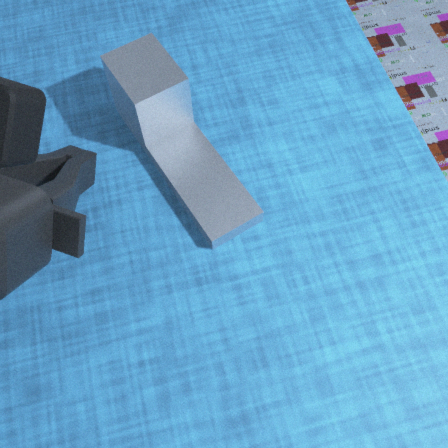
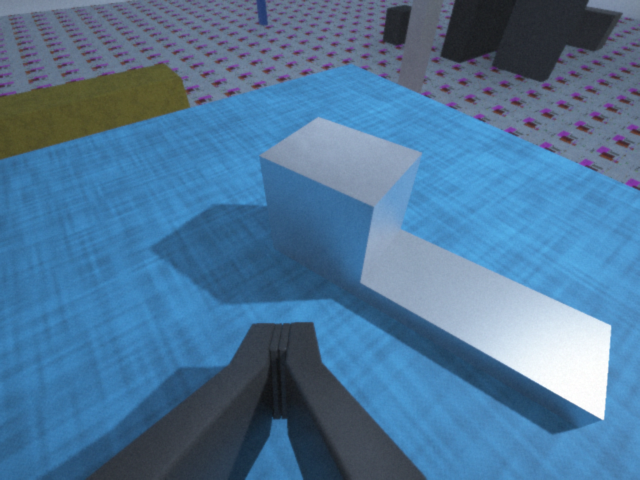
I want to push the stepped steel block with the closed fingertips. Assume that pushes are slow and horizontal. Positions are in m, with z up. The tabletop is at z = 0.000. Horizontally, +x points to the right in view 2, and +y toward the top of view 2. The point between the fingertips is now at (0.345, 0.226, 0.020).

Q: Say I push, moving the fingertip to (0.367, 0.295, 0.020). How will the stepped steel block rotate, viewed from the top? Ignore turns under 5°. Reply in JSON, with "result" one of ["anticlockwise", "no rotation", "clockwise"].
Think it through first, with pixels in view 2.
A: The push goes from (284, 354) to (339, 213).
In view 2, it goes mostly up.
The center of mass is at (373, 234).
The push's line passes left of the center of mass.
Pushing up, left of the center of mass, turns it clockwise.
Answer: {"result": "clockwise"}

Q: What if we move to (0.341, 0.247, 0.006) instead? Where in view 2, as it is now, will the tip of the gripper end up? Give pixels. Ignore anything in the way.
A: (281, 315)

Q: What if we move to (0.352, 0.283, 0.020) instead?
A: (307, 232)

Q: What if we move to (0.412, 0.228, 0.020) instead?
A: (479, 348)
